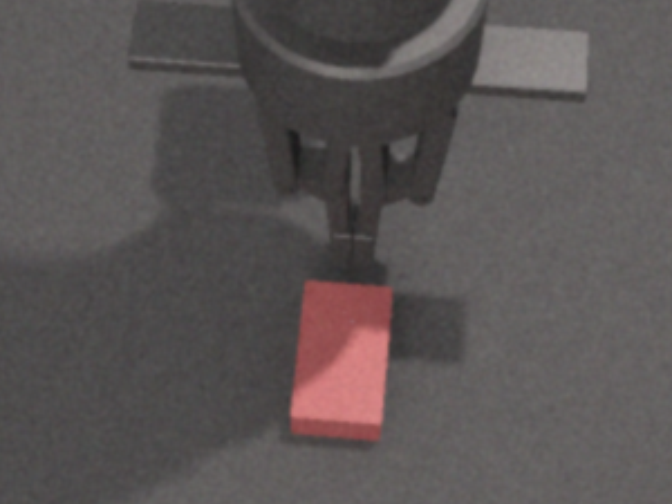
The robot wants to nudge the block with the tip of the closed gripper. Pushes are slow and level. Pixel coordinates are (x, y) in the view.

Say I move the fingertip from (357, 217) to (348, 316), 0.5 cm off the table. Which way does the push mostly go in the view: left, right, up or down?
down

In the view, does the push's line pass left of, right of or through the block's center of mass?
Through it

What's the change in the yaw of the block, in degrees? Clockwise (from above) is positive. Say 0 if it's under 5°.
0
